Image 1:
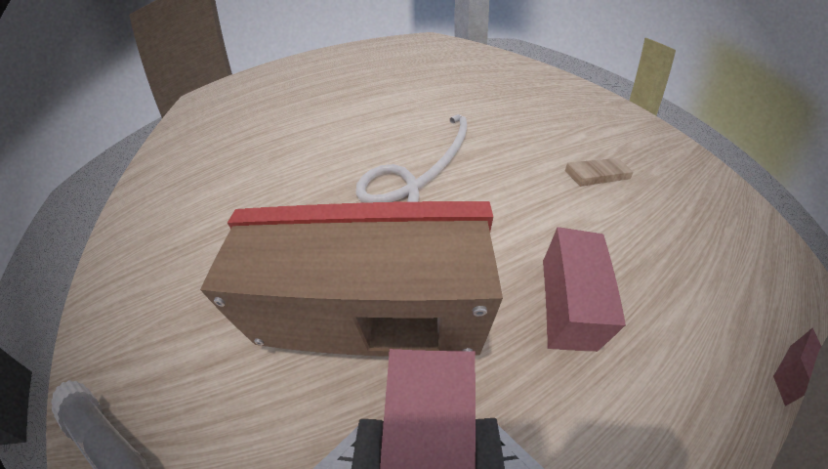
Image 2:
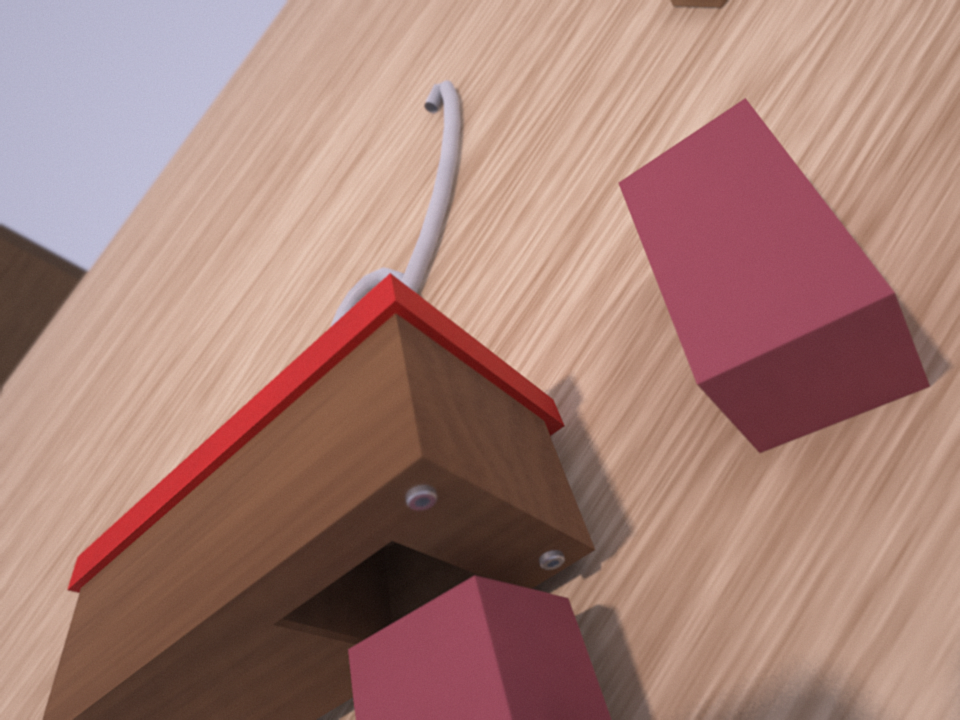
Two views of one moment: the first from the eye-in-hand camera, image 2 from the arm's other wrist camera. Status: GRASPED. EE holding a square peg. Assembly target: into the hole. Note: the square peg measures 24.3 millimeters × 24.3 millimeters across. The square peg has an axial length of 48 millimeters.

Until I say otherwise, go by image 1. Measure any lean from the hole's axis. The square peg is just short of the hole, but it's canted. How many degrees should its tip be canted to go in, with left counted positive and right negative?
+2°
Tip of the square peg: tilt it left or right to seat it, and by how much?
Left by 2°
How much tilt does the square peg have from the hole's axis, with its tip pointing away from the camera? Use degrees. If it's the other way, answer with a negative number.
-7
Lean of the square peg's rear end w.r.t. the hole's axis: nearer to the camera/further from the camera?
further
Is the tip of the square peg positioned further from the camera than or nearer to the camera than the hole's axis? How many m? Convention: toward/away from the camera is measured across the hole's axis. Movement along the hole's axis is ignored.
0.0035 m further
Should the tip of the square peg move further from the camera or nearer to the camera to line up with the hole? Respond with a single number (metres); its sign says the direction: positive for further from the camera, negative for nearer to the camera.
-0.0035
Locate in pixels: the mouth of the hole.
[400, 336]
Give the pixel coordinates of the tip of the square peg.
[431, 360]
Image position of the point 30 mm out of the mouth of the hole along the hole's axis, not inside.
[396, 429]
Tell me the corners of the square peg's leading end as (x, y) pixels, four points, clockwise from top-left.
[389, 348], [474, 351], [465, 368], [397, 366]
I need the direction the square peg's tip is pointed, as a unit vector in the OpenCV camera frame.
[0.04, -0.80, 0.60]
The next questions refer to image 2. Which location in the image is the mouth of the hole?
[393, 604]
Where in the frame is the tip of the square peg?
[463, 622]
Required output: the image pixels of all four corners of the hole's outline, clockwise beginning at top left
[280, 623], [392, 545], [498, 586], [395, 651]
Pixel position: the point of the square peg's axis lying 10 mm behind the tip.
[480, 694]
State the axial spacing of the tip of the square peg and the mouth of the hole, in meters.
0.0068
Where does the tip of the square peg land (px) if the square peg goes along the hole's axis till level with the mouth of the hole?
[455, 581]
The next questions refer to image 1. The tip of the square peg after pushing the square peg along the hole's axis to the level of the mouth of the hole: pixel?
[431, 341]
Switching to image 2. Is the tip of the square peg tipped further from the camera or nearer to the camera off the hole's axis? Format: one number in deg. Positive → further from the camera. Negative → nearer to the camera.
-6
